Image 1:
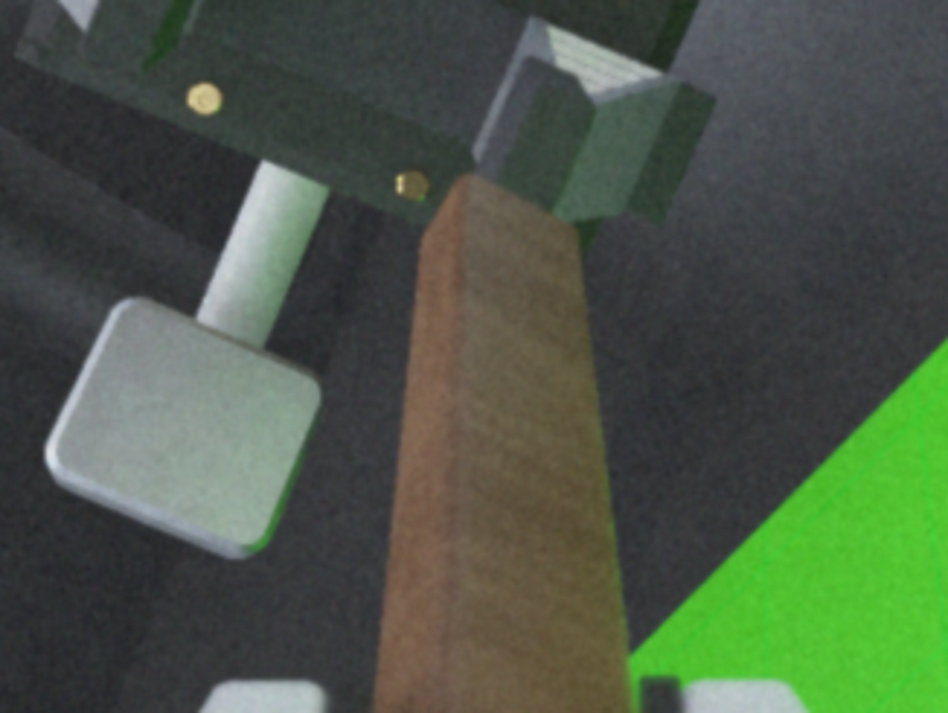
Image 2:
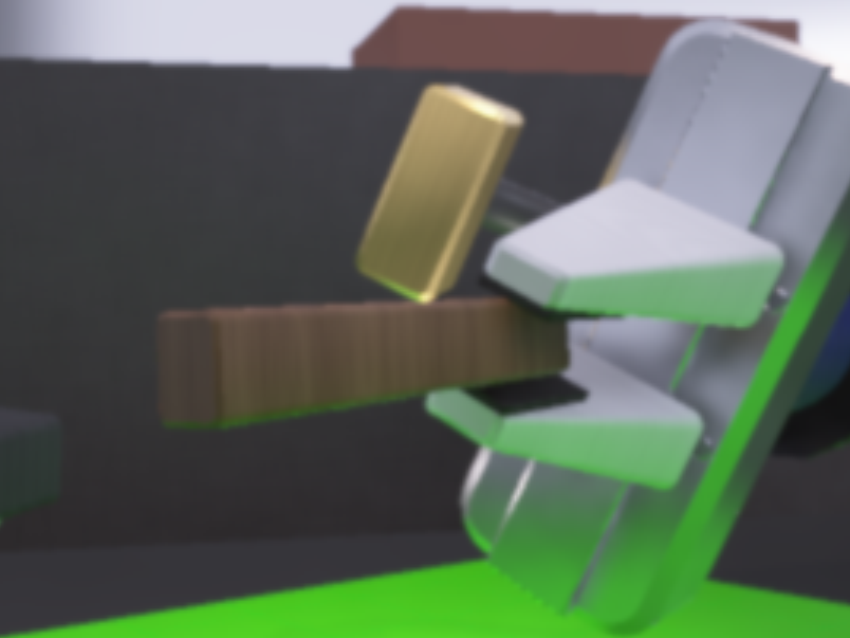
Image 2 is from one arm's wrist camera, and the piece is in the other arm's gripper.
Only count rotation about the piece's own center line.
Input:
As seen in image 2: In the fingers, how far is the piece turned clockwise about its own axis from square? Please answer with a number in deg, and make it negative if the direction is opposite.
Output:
-29.4
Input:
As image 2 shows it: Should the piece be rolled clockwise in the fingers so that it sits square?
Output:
Yes
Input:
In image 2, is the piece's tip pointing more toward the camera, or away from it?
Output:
Toward
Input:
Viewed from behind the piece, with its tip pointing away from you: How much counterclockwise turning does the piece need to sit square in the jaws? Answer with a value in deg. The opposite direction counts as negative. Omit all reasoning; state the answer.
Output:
+29.4
